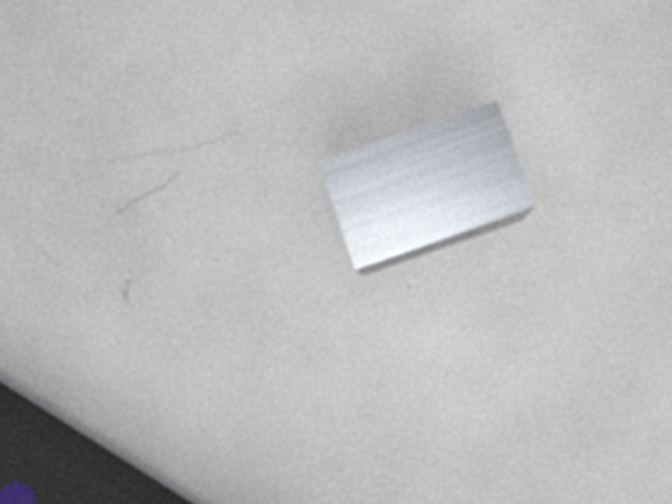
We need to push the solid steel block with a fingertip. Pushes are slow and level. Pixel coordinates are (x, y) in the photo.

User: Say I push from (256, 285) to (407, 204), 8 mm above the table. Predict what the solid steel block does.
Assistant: It slides along with almost no turn.
